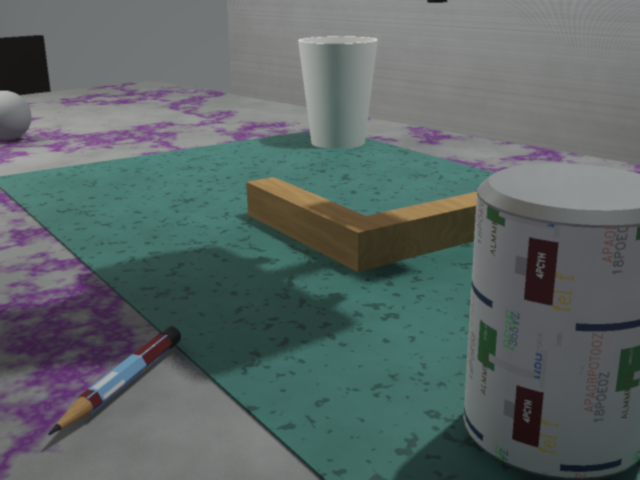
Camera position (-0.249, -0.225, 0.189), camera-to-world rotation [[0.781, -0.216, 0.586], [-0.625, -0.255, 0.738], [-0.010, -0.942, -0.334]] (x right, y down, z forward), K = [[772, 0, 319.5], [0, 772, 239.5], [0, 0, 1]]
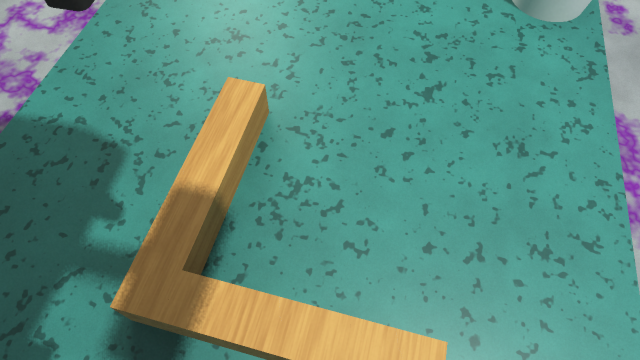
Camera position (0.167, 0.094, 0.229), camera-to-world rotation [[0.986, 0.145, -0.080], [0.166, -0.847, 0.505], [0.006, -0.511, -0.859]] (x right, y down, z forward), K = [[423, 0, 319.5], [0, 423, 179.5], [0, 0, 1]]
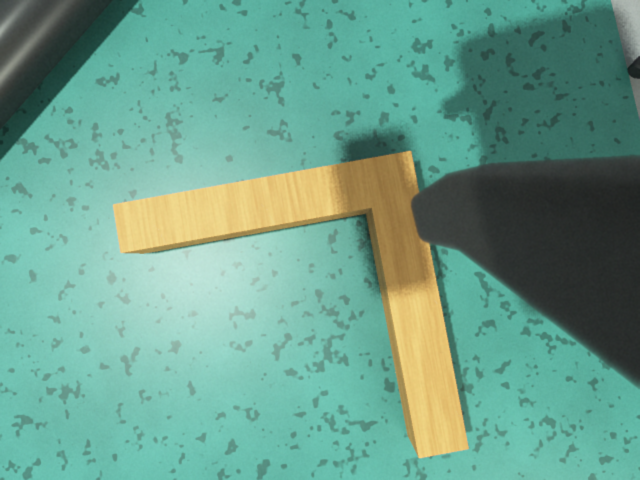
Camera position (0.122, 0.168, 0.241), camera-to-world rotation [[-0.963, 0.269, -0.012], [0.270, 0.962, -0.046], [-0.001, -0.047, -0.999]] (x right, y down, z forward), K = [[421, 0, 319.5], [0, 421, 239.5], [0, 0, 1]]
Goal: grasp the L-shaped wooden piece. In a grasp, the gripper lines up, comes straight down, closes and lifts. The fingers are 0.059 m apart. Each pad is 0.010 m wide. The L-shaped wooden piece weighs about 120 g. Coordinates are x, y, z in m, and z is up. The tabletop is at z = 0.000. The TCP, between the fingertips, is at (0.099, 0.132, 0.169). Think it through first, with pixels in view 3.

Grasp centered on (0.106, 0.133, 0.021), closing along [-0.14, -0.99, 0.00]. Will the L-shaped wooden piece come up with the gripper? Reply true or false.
Open fingertips: (325, 131) and (340, 241)
Their height above the table: 0.021 m
Way in: clear.
The fingers overlap it by 0.007 m from their tips.
Width at the pads: 0.025 m
Once gripped, the pads press on it head-on.
Weight: about 120 g
Center of mass: (334, 257), 0.034 m horizontally from the middle of where it's gripped
The pads can hold that.
Answer: true
